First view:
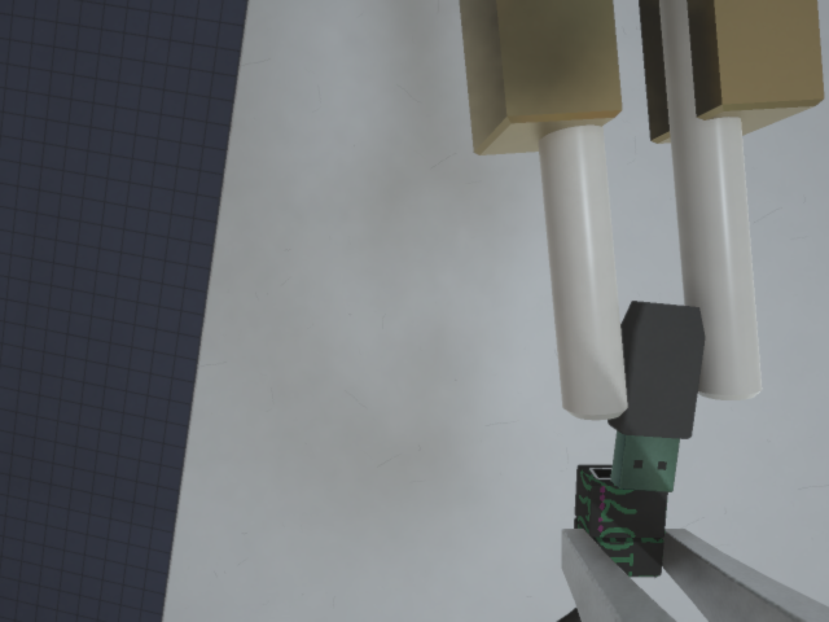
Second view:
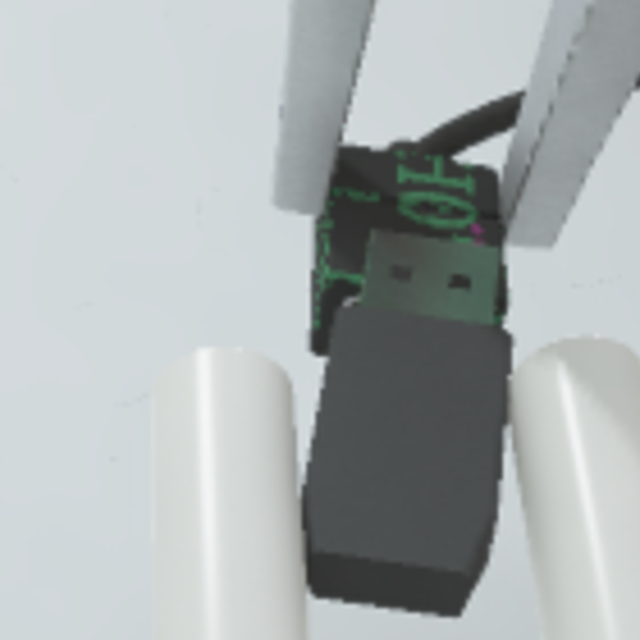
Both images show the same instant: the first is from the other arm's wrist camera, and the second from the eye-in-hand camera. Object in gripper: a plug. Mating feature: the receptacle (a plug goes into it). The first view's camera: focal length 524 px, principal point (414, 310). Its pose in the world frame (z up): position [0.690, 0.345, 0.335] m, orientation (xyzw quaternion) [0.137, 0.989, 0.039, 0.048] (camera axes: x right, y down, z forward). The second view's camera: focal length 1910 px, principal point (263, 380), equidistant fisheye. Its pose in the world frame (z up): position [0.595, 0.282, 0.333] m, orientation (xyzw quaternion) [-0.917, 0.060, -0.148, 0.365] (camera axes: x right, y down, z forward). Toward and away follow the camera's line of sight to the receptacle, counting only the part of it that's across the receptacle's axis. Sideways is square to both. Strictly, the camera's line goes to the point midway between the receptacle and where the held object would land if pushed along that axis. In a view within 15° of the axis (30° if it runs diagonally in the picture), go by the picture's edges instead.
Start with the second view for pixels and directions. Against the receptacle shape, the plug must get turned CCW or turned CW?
CW
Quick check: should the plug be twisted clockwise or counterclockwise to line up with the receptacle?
clockwise
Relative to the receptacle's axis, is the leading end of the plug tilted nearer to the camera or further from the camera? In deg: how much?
nearer, 4°
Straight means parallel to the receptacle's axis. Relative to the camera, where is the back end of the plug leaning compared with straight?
Away from the camera
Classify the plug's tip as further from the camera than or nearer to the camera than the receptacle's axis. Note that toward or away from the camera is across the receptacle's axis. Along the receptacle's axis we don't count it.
nearer
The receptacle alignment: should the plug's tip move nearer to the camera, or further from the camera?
further
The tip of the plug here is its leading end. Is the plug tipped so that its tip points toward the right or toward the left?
Its tip points toward the right.
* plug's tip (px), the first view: (641, 486)
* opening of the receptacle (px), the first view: (621, 473)
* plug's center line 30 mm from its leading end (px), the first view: (659, 348)
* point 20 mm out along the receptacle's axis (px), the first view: (626, 391)
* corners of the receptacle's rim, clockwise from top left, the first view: (591, 468), (643, 469), (651, 478), (598, 478)
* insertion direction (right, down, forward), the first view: [0.00, 0.99, 0.16]
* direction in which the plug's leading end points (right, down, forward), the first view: [-0.10, 0.99, 0.07]
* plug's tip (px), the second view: (433, 254)
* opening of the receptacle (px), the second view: (408, 329)
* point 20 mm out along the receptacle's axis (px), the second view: (412, 470)
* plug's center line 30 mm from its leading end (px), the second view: (400, 495)
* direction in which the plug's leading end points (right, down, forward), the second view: [0.15, -0.70, 0.70]
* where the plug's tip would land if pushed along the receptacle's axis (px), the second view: (432, 239)
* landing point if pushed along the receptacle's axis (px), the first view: (640, 497)
